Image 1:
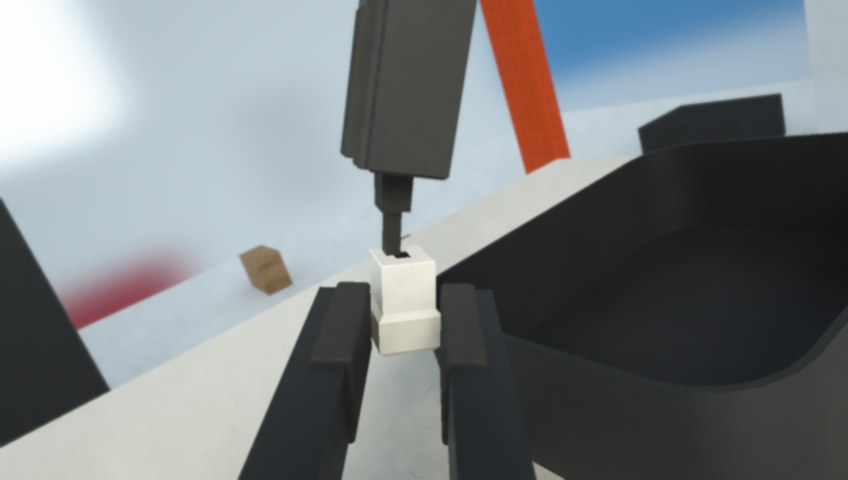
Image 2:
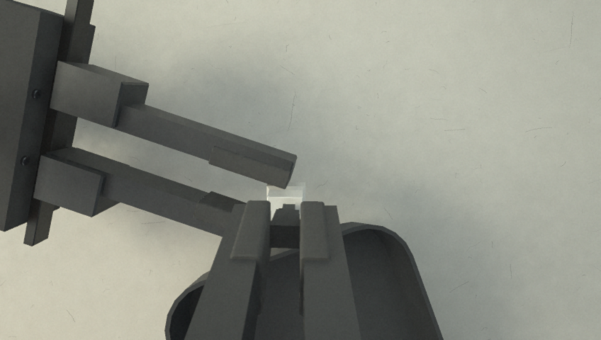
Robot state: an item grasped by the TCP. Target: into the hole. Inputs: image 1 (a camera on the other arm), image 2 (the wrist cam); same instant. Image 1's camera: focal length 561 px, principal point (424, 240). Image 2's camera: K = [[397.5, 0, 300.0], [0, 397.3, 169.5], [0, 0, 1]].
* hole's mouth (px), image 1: (401, 254)
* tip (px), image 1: (390, 252)
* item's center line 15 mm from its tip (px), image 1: (392, 201)
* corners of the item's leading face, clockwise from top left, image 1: (381, 249), (395, 249), (400, 255), (385, 256)
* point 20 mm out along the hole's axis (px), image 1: (399, 185)
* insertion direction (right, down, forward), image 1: [0.01, 0.96, 0.28]
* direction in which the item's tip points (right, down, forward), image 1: [-0.05, 0.96, 0.28]
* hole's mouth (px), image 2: (284, 212)
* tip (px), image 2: (289, 207)
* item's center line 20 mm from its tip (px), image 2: (286, 224)
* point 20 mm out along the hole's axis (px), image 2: (282, 227)
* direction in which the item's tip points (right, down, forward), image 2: [0.02, -0.25, 0.97]
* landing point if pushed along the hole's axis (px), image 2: (289, 207)
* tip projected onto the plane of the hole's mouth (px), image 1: (390, 253)
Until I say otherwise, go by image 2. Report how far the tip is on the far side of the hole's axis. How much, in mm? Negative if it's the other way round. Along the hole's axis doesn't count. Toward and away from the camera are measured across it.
-2.7
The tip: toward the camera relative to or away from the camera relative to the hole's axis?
toward
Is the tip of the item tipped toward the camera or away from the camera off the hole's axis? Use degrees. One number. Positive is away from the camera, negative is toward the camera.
-3.1
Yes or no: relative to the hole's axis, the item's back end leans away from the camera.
yes
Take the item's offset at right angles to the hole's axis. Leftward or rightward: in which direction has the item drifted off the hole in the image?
Rightward
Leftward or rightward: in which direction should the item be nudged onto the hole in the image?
Leftward
